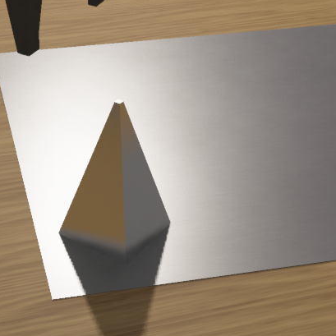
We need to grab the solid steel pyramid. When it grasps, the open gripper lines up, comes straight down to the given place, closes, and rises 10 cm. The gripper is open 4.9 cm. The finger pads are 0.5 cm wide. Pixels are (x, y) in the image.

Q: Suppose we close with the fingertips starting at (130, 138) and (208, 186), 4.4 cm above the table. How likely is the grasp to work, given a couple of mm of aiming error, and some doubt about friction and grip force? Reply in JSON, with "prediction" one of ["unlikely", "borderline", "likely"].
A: {"prediction": "unlikely"}
